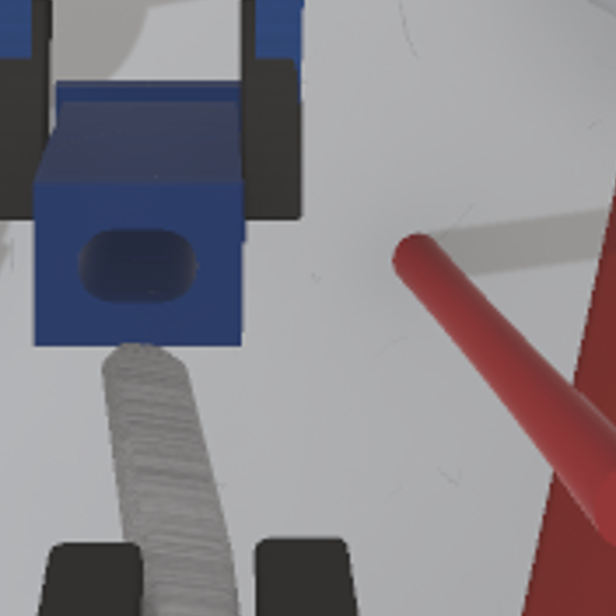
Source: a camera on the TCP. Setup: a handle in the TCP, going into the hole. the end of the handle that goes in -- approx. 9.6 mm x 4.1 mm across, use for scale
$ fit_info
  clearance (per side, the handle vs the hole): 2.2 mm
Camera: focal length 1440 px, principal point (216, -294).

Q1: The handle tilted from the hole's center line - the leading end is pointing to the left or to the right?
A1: left

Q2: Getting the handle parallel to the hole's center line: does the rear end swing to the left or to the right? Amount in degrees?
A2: 7.9° left

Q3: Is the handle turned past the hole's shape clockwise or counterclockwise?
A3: clockwise

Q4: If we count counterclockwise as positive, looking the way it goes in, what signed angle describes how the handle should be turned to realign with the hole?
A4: 12.1°

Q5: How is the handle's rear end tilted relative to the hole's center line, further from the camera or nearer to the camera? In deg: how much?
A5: 1.0° further

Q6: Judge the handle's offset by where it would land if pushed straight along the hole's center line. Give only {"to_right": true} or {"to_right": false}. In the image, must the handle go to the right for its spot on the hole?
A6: {"to_right": false}

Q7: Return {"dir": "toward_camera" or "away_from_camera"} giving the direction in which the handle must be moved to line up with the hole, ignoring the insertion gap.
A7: {"dir": "toward_camera"}
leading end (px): (141, 355)
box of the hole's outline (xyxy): [78, 229, 196, 302]
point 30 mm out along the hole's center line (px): (122, 385)
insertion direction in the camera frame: [-0.01, 0.00, 1.00]
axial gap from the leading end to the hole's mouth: 7 mm
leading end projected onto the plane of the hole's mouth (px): (144, 327)
